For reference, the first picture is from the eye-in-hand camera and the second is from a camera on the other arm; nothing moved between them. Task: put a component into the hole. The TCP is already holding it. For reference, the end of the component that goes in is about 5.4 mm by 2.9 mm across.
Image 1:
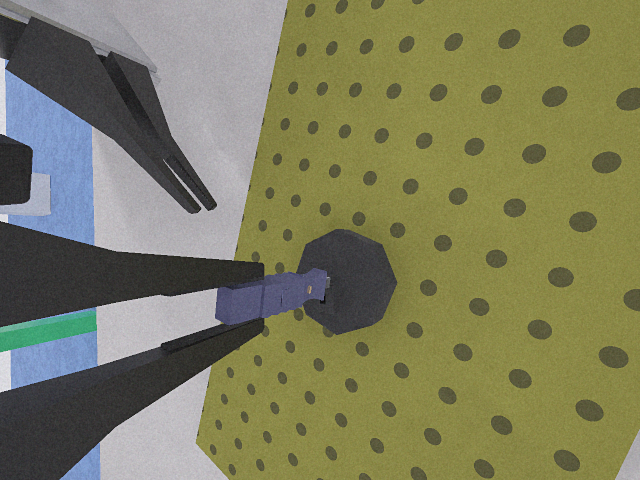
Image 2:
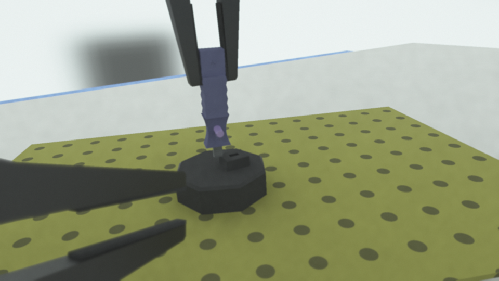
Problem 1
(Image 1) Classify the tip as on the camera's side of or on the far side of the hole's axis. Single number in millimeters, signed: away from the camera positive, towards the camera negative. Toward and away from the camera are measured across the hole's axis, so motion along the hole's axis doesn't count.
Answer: -6.1
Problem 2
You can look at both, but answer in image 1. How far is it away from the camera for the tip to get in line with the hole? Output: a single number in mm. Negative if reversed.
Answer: 6.1
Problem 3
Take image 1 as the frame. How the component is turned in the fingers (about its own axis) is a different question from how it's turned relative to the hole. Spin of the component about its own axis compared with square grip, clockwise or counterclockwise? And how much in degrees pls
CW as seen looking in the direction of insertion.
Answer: Hard to tell from this view: somewhere between 16 degrees clockwise and 12 degrees counterclockwise. A closer look or another angle would help.
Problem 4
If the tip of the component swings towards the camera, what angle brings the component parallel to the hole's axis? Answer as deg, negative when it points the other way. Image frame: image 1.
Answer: -4
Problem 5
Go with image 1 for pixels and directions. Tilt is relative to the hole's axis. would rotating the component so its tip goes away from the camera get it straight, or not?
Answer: yes
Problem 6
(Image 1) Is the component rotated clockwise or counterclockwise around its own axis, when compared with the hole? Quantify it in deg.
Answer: Hard to tell from this view: somewhere between 32 degrees clockwise and 4 degrees clockwise. I'd look again from closer, or from another side.
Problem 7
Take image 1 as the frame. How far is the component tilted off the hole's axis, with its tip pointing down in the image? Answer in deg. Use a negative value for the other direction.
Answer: 1
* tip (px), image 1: (327,281)
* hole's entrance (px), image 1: (322,298)
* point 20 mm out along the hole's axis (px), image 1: (300,305)
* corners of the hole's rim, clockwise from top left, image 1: (320,292), (325,293), (325,304), (320,303)
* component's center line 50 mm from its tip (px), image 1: (255,297)
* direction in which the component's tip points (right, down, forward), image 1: [0.59, -0.01, 0.81]
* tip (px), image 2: (218,155)
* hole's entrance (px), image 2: (233,154)
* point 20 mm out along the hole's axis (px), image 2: (231,124)
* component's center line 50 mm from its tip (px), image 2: (212,76)
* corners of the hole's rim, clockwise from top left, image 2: (228,155), (237,152), (239,154), (230,156)
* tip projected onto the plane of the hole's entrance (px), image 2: (218,156)
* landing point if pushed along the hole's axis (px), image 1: (328,281)
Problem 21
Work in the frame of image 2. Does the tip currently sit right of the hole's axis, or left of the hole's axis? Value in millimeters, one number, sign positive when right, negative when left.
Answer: -9.8
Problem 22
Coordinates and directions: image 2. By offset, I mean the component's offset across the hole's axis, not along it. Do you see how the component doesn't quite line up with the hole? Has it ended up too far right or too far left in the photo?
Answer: It's ended up too far left.
